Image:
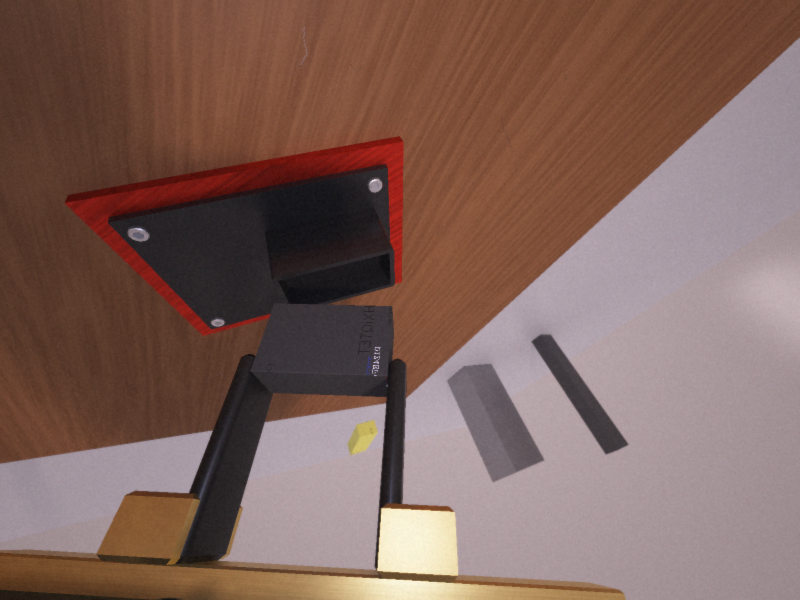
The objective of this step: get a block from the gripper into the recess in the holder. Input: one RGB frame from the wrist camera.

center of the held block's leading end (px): [337, 318]
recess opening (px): [339, 282]
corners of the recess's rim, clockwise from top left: [278, 281], [389, 253], [390, 284], [292, 310]
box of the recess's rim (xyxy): [278, 253, 390, 310]
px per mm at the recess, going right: 2.7
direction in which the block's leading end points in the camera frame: [0.04, -0.79, 0.61]
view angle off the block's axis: 57°
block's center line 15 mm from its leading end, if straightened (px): [348, 357]
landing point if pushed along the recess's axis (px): [327, 282]
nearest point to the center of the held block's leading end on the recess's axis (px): [350, 318]
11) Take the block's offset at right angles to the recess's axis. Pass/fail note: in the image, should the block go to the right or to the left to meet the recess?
To the right
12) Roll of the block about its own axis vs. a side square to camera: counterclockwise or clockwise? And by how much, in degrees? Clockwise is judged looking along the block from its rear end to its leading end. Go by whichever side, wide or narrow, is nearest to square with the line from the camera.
16° counterclockwise
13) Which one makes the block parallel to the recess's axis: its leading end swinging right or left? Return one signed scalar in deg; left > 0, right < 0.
+22
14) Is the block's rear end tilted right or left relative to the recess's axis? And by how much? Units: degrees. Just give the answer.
22° left
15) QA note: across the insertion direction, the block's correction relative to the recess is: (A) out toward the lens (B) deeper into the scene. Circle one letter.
B
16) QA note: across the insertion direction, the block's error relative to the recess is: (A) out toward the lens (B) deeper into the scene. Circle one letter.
A
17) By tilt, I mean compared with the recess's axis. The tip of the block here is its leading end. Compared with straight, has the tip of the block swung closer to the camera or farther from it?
farther
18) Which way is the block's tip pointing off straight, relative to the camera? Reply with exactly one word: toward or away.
away
